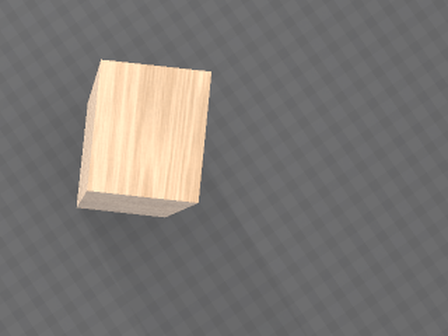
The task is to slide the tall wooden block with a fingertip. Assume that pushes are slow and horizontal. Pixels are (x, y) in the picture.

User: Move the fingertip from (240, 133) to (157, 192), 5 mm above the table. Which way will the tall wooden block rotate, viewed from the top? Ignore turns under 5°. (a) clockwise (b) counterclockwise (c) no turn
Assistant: a
